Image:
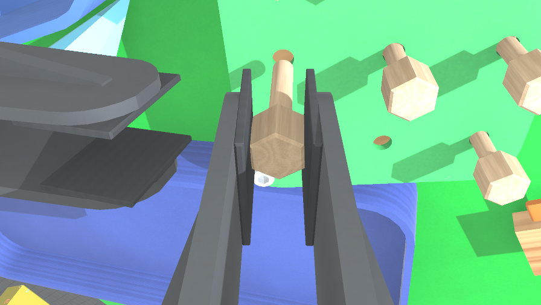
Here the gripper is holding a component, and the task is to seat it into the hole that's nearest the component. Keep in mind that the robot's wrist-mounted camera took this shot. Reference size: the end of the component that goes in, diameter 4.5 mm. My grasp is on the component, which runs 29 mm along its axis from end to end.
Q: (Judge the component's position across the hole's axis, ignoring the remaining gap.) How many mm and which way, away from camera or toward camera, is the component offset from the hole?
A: 1.4 mm toward the camera.
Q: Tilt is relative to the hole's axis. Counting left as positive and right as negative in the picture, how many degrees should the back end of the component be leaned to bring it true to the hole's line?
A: -2°
